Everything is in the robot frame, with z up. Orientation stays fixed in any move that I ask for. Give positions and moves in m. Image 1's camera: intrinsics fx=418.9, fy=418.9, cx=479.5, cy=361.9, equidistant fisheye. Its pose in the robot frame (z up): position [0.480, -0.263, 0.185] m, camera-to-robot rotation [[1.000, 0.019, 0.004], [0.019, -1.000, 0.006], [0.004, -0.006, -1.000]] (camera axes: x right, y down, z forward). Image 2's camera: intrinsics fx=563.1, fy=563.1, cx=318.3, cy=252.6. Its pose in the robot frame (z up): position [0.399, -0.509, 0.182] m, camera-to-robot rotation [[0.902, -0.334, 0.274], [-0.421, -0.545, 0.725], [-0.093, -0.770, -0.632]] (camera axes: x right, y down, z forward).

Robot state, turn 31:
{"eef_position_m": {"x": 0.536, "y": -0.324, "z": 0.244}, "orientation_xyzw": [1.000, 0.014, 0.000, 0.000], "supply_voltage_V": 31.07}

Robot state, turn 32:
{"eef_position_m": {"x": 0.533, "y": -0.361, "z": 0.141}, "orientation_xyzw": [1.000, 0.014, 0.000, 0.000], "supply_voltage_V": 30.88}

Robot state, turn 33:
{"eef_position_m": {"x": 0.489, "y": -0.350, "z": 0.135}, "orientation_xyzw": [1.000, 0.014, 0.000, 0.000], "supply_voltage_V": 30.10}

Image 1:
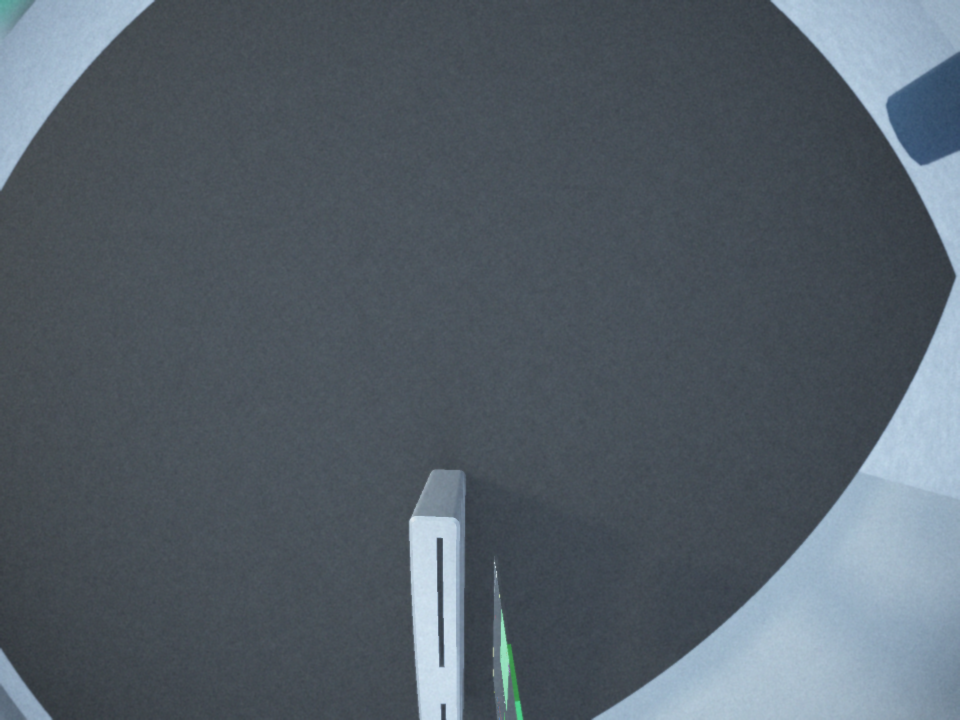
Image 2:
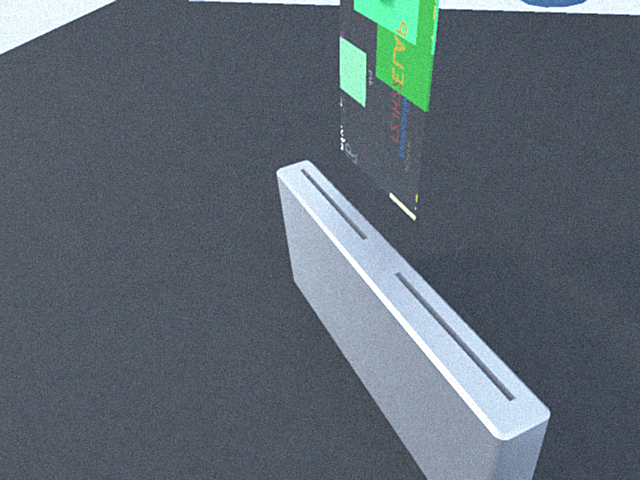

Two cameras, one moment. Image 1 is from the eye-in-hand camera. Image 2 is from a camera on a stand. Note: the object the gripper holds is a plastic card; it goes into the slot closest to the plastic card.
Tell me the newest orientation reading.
[1.000, 0.014, 0.000, 0.000]
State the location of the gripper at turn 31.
{"x": 0.536, "y": -0.324, "z": 0.244}
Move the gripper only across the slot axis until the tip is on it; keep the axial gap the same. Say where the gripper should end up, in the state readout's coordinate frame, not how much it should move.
{"x": 0.471, "y": -0.347, "z": 0.135}
